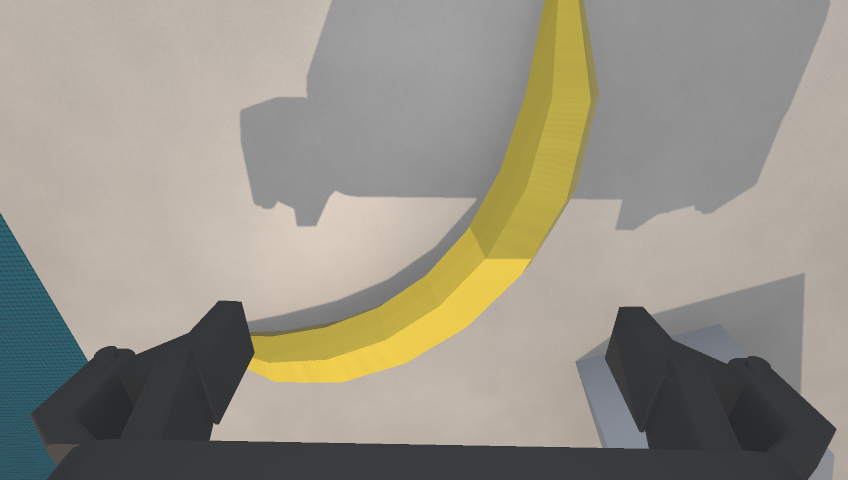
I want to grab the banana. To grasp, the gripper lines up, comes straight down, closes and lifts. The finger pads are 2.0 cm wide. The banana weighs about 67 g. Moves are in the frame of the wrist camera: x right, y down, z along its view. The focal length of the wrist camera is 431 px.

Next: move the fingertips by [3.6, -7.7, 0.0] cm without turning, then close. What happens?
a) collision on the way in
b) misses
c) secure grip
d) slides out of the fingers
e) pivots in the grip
c

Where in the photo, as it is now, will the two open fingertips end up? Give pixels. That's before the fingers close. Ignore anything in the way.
[374, 62] and [737, 64]

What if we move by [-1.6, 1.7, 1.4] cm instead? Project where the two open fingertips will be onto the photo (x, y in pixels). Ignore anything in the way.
[217, 370] and [543, 375]

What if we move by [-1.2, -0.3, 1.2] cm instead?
[224, 311] and [556, 316]
